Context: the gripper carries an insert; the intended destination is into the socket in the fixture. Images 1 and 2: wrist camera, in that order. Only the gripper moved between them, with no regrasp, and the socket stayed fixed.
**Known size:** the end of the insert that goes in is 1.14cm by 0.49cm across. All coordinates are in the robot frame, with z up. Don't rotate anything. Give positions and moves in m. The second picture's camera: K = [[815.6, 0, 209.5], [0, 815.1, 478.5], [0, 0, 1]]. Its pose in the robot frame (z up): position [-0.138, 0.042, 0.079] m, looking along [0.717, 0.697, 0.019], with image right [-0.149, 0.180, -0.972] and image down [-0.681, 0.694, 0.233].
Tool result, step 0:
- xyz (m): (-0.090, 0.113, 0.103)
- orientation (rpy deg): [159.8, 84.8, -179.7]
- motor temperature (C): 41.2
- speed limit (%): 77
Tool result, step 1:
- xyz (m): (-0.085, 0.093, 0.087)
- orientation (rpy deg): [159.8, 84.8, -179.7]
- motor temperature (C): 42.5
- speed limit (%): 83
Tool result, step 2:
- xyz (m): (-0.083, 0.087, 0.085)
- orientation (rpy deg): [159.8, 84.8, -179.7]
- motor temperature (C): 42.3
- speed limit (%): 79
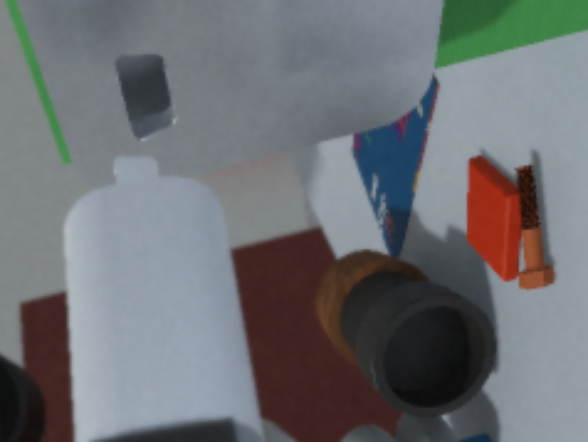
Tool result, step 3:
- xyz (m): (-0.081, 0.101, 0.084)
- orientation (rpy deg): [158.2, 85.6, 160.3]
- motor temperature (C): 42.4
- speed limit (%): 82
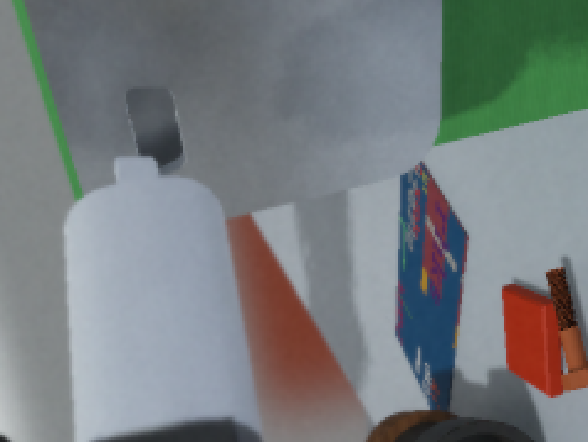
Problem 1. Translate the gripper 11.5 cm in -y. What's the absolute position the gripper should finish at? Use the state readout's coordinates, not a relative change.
(-0.081, -0.014, 0.084)
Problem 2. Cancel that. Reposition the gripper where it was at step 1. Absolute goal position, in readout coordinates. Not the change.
(-0.085, 0.093, 0.087)
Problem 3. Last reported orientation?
[158.2, 85.6, 160.3]
